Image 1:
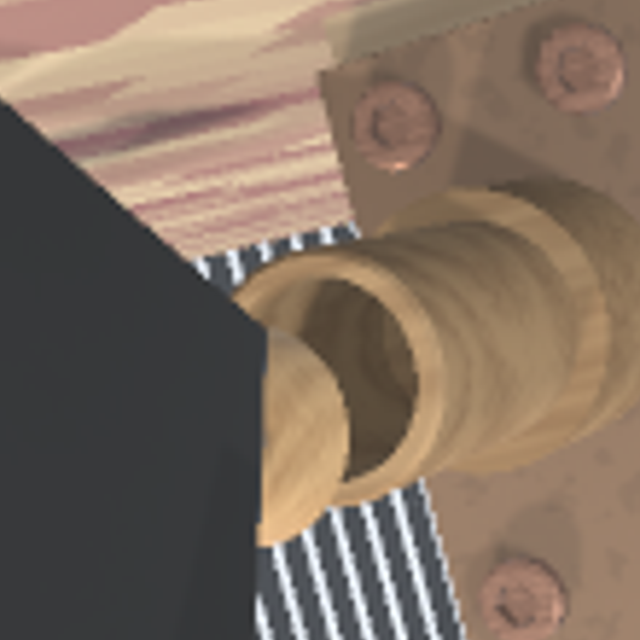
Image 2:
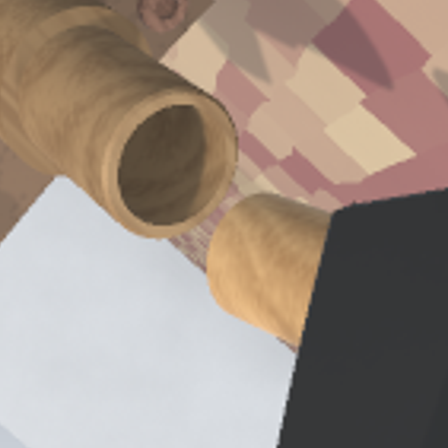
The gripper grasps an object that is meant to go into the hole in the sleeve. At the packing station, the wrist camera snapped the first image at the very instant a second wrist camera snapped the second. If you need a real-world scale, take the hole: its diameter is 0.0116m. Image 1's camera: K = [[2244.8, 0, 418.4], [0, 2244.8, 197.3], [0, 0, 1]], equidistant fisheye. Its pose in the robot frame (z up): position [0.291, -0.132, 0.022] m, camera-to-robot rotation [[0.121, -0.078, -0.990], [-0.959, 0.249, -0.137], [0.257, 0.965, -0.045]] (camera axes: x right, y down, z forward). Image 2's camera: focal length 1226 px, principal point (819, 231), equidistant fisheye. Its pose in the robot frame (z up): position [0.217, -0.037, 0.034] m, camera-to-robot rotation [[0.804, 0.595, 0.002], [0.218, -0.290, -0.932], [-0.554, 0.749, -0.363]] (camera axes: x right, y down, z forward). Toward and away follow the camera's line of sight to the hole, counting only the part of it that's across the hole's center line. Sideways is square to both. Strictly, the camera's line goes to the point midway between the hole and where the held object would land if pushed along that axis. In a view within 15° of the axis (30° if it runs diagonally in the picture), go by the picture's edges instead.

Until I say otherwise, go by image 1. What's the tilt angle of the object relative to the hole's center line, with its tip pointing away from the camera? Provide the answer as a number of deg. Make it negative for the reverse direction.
0
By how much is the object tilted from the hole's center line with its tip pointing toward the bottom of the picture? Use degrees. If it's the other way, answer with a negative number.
10
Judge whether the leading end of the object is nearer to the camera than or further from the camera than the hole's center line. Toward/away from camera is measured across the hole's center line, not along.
Nearer
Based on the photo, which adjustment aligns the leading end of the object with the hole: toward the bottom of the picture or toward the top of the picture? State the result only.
Up
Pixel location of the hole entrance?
(320, 379)
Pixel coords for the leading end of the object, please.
(260, 437)
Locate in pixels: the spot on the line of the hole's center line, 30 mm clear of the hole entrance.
(28, 470)
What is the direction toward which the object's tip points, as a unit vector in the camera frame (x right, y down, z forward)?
[0.43, 0.10, 0.90]
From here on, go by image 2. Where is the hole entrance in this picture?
(173, 165)
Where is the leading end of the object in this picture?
(250, 253)
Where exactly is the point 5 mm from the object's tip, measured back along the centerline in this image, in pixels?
(286, 267)
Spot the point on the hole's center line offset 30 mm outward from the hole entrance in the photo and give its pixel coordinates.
(356, 300)
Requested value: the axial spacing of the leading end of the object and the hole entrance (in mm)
14
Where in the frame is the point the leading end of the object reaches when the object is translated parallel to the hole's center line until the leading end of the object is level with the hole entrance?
(178, 196)
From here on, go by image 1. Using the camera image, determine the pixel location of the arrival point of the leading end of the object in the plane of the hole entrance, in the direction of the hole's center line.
(371, 398)
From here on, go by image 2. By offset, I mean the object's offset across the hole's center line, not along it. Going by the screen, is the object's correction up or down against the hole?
The correction is up on the screen.
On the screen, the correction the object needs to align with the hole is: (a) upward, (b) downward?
(a) upward
